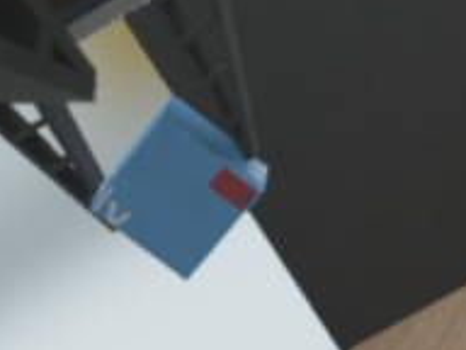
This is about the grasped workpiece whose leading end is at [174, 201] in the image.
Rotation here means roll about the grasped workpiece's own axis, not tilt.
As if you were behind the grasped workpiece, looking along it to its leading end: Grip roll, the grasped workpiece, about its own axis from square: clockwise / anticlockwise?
clockwise

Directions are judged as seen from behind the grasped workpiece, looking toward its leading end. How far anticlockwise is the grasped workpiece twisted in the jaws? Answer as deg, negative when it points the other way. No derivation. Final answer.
-22

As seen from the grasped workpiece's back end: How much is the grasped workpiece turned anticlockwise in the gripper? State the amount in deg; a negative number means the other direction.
-22

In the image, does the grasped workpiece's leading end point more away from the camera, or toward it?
toward
